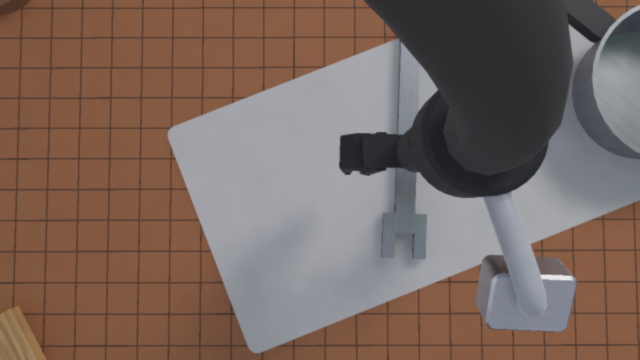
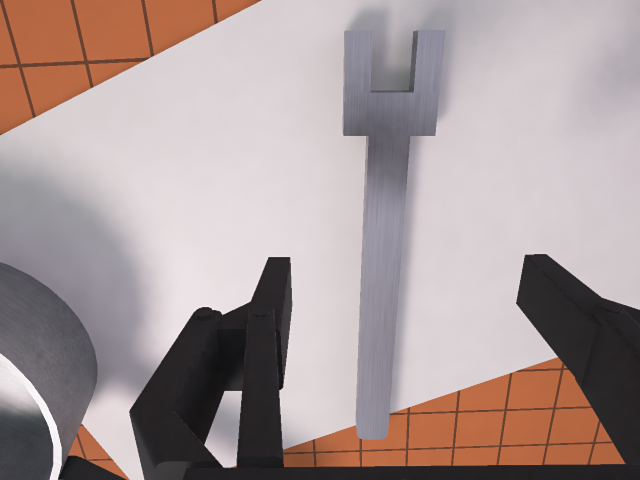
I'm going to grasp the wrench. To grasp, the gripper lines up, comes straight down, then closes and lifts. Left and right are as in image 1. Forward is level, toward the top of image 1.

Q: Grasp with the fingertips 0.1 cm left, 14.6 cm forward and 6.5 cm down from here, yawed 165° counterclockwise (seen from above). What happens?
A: It slips out as the fingers close.
